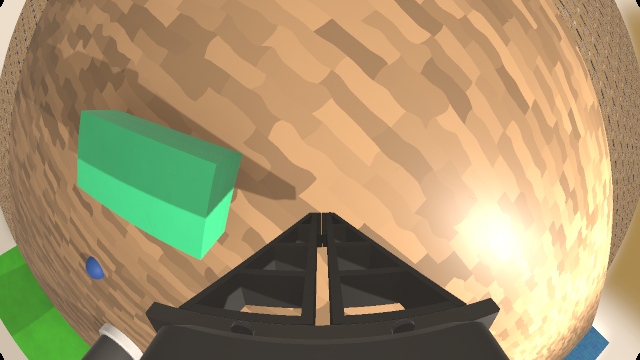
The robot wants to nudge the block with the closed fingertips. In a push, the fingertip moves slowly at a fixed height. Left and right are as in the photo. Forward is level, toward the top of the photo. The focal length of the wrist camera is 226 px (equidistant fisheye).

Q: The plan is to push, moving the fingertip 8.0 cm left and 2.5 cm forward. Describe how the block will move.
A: It slides along with almost no turn.
